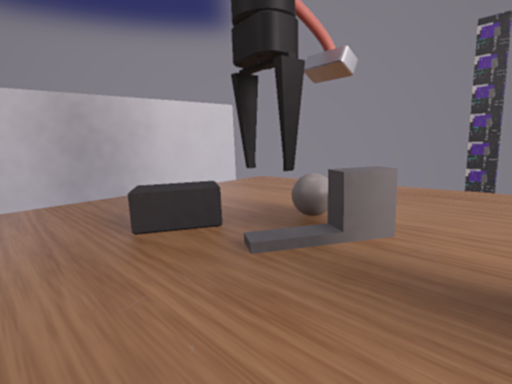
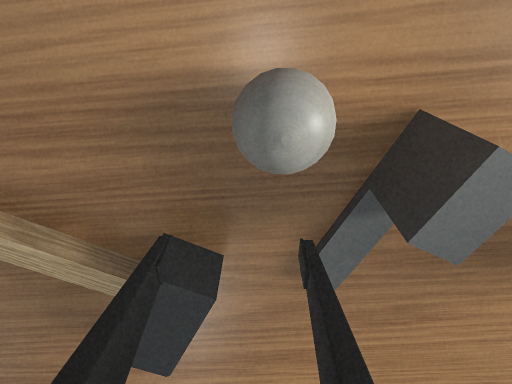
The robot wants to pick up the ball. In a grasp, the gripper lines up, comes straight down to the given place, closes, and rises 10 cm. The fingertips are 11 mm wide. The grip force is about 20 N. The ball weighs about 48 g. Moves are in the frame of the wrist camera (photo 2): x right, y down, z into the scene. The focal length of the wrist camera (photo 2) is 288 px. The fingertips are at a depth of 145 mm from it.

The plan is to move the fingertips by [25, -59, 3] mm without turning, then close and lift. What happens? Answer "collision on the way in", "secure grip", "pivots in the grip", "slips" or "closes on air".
secure grip

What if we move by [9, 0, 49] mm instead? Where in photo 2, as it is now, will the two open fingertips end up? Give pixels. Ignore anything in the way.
[208, 230] and [302, 233]

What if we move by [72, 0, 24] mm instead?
[307, 236] and [415, 239]

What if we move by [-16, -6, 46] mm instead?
[169, 221] and [264, 224]

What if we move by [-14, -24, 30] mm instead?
[164, 194] and [268, 197]

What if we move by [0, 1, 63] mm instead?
[198, 229] and [286, 231]

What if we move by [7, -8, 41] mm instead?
[202, 219] and [300, 222]

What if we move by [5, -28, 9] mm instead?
[189, 188] and [306, 191]

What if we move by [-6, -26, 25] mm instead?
[174, 191] and [281, 194]
